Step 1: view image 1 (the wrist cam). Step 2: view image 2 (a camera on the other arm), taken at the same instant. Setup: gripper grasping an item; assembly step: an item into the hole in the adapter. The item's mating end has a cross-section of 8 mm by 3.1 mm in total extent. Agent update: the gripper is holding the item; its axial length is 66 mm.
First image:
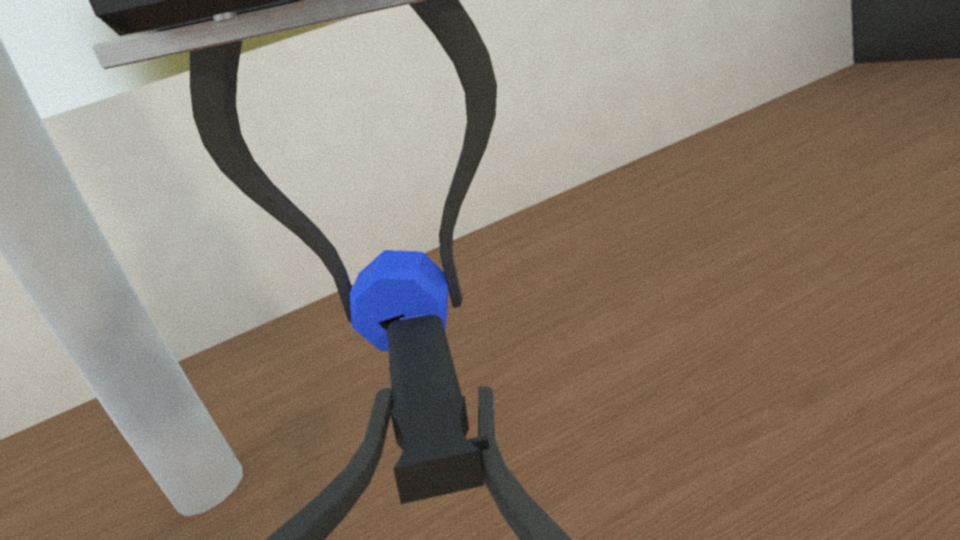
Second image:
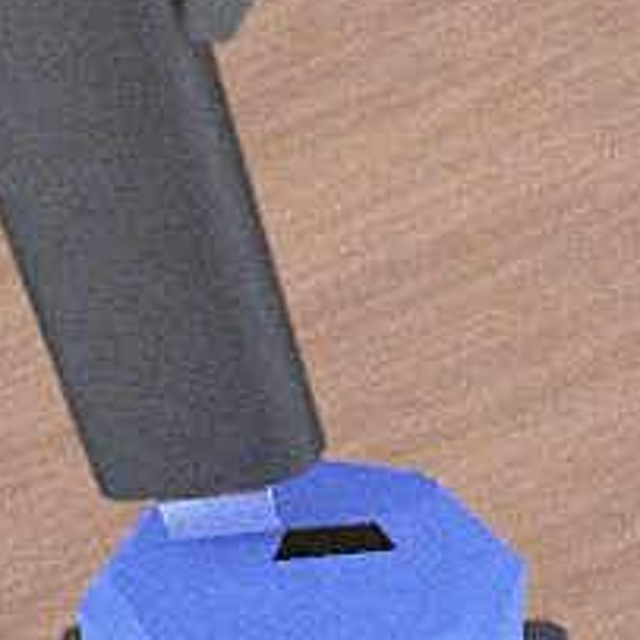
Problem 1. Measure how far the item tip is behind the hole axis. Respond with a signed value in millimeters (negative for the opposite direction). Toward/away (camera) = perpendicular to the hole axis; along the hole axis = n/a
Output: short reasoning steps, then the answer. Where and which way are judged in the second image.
The second image: tip at (230, 522), hole at (333, 539)
The first image: tip at (413, 320), hole at (393, 323)
Let g be the gap along the axis, d the offset away from the second image's camera, and s the offset to the right in the second image
s ≈ -7.1 mm
In the second image it looks 1.7 mm out along the axis: 0.81 g + 0.58 d + 0.02 s = 1.7
In the first image it looks 5.7 mm across the axis (right is positive): 0.59 d - 0.81 s = 5.7
Solving: g = 2.3 mm, d = -0.1 mm
Answer: -0.1
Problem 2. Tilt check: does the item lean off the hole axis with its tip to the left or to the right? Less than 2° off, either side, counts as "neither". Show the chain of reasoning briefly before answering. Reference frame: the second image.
Tip at (230, 522)
30 mm back along its center line: (103, 134)
If it were straight, that would be at (198, 121)
The difference has a component of 96.4 px to the left
At about 16.37 px/mm, that's 96.4 / 16.37 = 5.9 mm
Its back end leans asin(5.9 / 30) = 11° that way, so its tip points to the right
Answer: right
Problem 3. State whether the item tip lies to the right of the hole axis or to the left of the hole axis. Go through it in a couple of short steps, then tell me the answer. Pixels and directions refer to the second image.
Tip at (230, 522), hole at (333, 539)
Gap along the axis ≈ 2.3 mm
Pushed straight in, it lands at (232, 549)
Its miss has a component of 101.3 px to the left
Scale that way ≈ 14.24 px/mm
Offset = 101.3 / 14.24 = 7.1 mm
Answer: left
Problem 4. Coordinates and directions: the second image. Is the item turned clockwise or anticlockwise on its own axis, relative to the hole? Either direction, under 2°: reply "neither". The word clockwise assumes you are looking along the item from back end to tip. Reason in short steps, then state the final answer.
Across its tip, its midline runs from (177, 527) to (283, 516)
Matched to the hole, that would run from (175, 536) to (284, 507)
So it's rolled about 14° clockwise
Answer: clockwise
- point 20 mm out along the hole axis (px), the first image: (382, 361)
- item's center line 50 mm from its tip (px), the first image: (431, 424)
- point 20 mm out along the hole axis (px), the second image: (321, 289)
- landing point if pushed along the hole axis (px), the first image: (414, 316)
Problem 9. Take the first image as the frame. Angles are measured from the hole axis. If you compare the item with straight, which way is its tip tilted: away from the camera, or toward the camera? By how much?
Away from the camera, 6 degrees
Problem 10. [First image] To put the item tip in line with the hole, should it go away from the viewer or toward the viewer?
away
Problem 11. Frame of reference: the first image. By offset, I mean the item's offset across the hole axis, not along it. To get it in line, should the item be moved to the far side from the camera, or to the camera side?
To the far side from the camera, 4.1 mm.
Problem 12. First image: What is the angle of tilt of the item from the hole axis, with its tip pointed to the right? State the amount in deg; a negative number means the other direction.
-9
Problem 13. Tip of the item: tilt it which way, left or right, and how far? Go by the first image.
9° to the right
